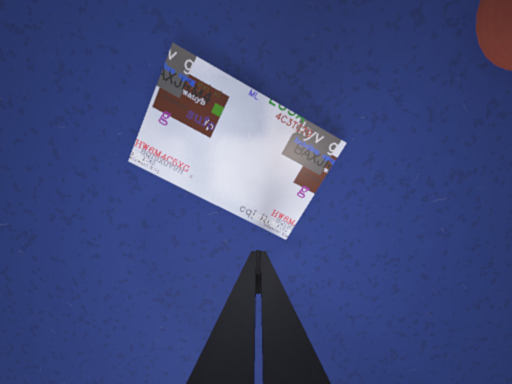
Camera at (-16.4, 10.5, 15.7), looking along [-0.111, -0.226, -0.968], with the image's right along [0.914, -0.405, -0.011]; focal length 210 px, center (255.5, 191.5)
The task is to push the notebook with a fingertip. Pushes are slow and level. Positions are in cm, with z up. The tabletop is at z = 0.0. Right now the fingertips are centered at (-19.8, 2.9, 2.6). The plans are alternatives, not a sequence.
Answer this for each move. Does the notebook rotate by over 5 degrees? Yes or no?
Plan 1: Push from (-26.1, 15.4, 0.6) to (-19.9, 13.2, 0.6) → Yes
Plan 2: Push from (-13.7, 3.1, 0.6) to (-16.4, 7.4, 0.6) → No
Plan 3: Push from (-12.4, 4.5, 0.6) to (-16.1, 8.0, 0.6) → No
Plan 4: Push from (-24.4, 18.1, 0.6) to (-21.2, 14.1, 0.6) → No
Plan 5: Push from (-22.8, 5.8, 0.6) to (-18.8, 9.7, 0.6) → No
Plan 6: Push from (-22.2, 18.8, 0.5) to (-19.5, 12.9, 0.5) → No
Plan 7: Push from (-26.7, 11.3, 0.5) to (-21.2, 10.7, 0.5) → Yes
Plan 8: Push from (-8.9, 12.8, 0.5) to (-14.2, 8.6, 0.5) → Yes
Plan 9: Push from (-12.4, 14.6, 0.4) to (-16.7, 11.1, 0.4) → No
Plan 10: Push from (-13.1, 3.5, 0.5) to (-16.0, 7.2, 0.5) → No
